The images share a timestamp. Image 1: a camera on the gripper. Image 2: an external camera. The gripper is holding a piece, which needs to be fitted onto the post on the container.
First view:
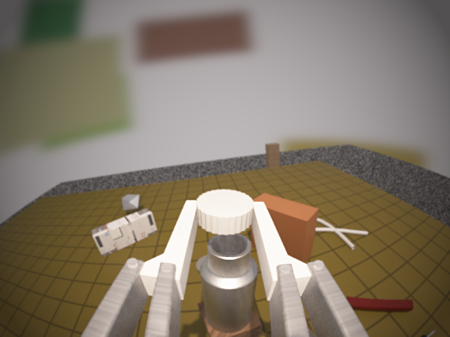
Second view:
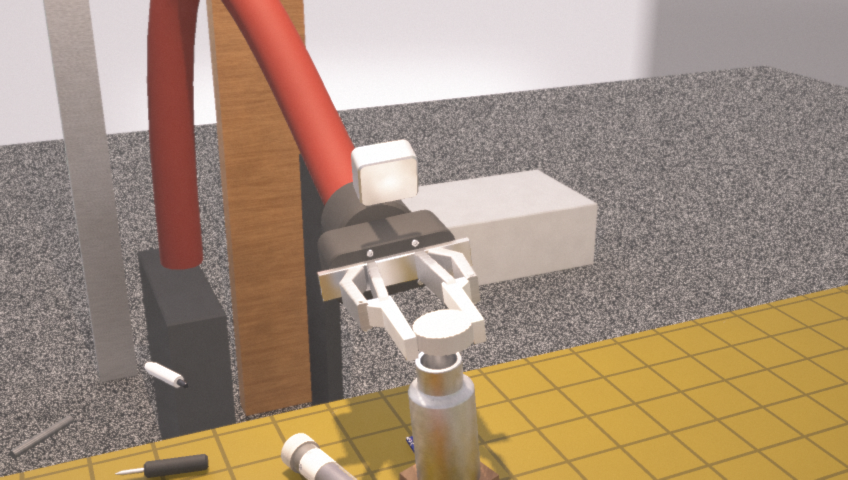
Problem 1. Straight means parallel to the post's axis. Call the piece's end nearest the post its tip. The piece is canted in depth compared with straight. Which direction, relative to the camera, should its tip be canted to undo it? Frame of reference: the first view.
Toward the camera
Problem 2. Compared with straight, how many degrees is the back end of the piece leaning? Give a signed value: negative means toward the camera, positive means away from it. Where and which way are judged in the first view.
-4°
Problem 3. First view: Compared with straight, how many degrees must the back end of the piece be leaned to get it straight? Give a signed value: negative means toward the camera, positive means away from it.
+4°
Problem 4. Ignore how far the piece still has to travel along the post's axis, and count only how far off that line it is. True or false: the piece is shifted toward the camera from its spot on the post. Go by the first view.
False
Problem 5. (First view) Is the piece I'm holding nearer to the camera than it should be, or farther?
It's farther than it should be.
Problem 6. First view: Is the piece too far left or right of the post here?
left
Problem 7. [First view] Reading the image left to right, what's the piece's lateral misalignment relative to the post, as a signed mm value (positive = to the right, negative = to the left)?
-3.4 mm
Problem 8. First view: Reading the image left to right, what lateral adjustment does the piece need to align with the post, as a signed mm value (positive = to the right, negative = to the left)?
+3.4 mm
